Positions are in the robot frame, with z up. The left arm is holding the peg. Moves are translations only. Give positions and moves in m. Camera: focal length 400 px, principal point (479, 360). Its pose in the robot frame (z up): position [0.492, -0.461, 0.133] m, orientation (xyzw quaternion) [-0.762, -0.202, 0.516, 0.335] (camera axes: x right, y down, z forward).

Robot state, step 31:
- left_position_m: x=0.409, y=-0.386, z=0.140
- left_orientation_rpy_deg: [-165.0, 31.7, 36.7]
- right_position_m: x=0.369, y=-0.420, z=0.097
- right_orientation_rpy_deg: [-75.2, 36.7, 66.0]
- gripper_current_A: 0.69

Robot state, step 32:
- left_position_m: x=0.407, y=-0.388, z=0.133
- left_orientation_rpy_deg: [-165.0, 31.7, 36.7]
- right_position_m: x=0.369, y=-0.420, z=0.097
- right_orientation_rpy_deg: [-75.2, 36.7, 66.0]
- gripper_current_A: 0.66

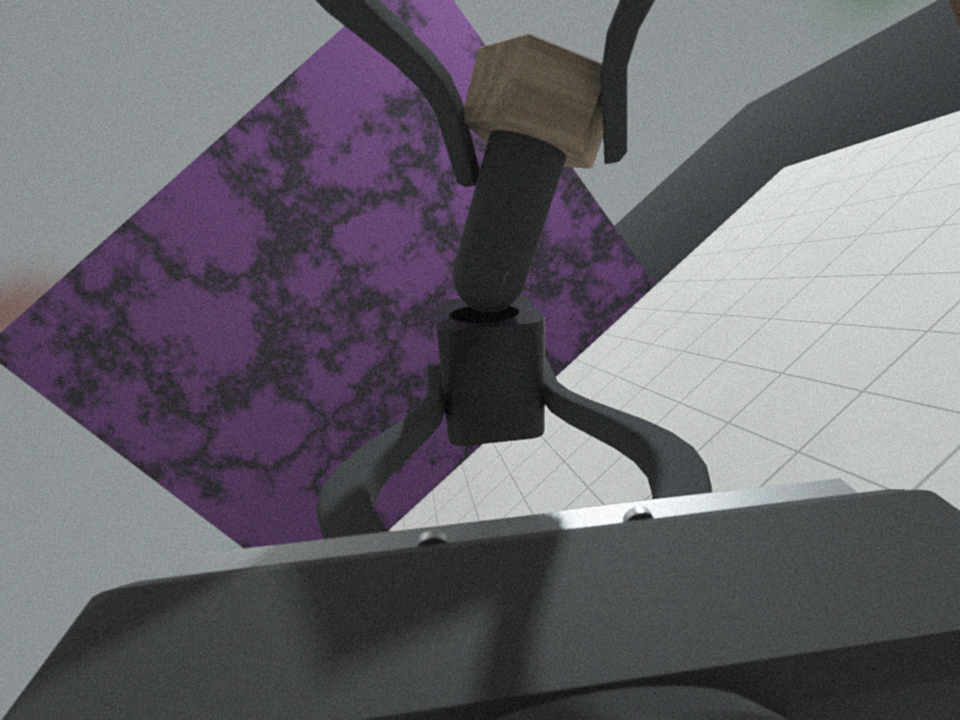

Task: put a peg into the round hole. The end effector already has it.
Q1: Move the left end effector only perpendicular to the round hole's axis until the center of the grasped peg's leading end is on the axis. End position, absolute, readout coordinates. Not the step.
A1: x=0.406, y=-0.386, z=0.132
